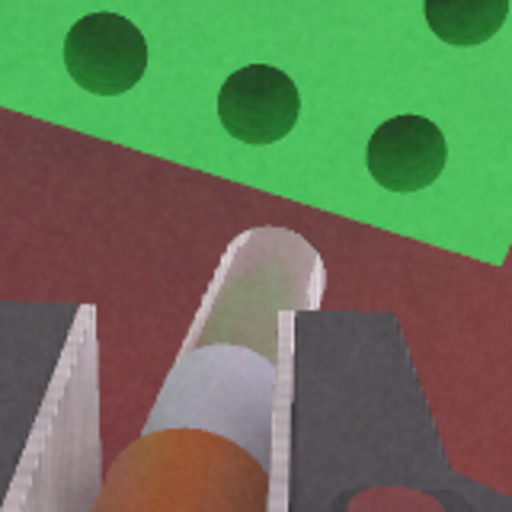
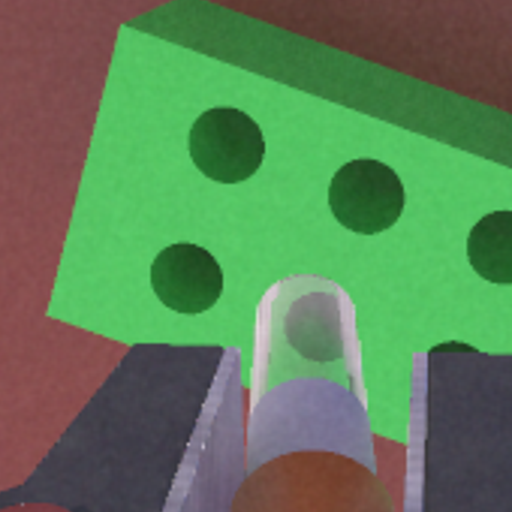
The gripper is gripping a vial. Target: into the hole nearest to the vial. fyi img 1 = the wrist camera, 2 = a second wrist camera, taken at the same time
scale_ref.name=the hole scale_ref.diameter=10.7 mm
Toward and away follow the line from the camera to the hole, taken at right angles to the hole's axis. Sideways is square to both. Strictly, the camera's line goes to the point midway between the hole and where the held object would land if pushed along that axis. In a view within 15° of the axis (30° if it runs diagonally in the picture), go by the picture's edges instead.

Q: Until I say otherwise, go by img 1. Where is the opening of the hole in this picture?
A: (258, 105)

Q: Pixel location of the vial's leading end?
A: (272, 273)

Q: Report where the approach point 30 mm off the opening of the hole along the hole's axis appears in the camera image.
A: (266, 181)

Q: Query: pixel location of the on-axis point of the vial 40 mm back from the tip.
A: (200, 478)

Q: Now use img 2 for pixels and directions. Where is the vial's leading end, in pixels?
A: (306, 318)

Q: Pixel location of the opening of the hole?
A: (366, 196)

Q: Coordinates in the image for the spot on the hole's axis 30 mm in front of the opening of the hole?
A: (337, 258)

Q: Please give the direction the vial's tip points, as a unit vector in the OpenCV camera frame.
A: [-0.07, -0.41, 0.91]

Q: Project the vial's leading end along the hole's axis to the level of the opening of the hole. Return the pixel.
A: (367, 190)

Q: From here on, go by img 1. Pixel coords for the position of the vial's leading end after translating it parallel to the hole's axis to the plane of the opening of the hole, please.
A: (257, 111)

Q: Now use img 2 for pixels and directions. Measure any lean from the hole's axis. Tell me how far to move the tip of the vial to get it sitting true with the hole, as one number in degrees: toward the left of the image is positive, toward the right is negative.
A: -8.9°

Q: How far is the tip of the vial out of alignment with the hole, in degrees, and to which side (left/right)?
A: 8.9 degrees, left

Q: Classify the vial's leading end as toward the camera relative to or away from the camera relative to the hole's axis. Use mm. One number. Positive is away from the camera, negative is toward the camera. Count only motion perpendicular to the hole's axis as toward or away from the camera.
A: -0.9

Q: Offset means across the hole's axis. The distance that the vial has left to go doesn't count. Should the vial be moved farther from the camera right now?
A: Yes

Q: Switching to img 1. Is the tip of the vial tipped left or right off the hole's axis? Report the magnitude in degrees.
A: Right, 9.3°

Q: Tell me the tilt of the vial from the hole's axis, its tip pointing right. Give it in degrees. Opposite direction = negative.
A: +9.3
